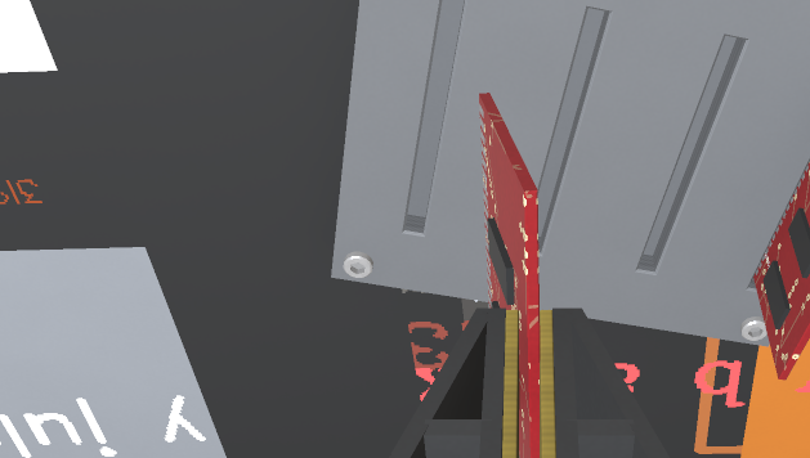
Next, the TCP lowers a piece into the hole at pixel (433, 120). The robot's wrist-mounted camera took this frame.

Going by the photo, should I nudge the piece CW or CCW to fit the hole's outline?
Nudge it 12° CW.

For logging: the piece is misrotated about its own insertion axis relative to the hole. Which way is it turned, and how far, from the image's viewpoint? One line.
counterclockwise 12 degrees

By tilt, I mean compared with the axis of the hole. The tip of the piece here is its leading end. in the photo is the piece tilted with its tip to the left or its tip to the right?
left

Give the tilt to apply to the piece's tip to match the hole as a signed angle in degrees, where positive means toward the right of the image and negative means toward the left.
+10°

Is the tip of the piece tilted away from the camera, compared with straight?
Yes

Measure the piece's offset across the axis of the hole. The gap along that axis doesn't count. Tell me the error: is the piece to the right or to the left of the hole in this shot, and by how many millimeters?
To the right, 12.2 millimeters

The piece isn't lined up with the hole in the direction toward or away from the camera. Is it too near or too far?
Too near

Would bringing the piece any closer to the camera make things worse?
Yes

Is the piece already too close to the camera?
Yes
